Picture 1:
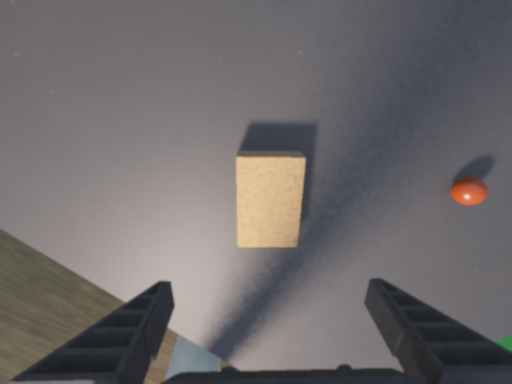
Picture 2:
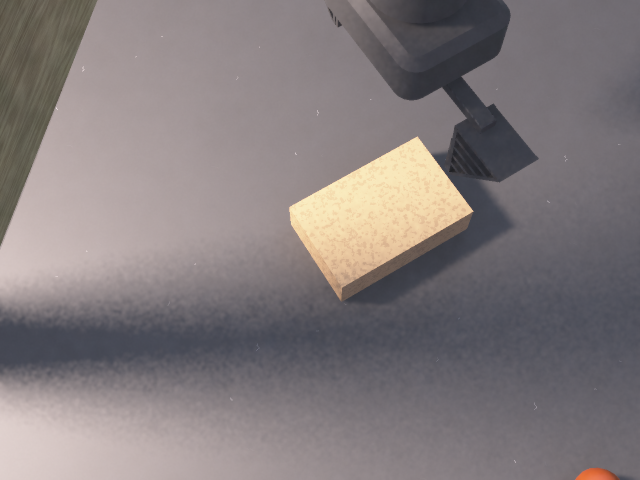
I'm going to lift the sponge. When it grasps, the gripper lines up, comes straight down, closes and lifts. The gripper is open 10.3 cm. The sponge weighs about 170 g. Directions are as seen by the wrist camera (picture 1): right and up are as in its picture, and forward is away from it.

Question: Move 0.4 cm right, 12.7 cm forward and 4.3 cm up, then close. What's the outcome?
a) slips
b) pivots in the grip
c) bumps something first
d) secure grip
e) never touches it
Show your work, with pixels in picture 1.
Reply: Open fingertips: (218, 202) and (314, 201)
Their height above the table: 2.5 cm
Way in: clear.
The fingers overlap it by 0.4 cm from their tips.
Width at the pads: 6.7 cm
Once gripped, the pads press on it head-on.
Weight: about 170 g
Center of mass: (268, 200), 0.3 cm horizontally from the middle of where it's gripped
The pads can hold that.
Answer: d
